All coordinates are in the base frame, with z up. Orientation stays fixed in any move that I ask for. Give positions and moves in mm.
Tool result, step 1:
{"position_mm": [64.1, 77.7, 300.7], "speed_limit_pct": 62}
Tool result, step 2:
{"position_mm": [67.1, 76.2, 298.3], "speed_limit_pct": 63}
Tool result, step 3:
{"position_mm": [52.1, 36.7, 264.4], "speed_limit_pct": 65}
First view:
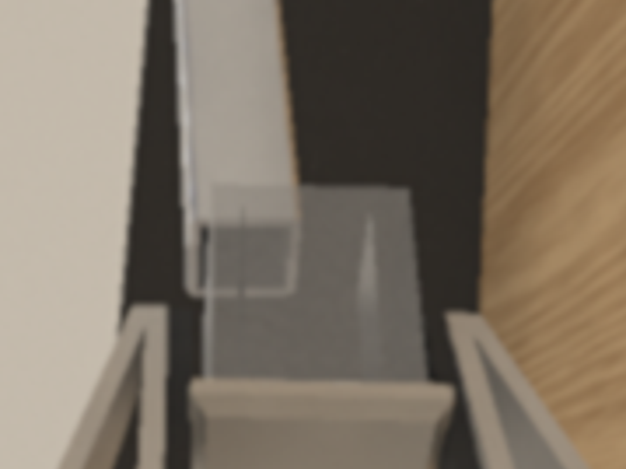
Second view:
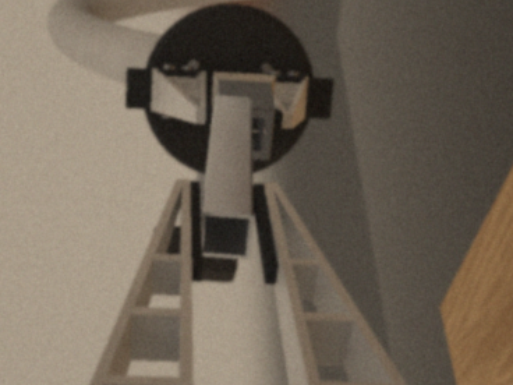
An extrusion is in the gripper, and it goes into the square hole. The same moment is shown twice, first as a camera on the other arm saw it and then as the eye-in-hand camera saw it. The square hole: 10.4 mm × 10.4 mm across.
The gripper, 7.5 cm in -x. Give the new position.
[-22.9, 36.7, 264.4]
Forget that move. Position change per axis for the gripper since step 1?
[-12.0, -41.0, -36.3]
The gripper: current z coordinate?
264.4 mm
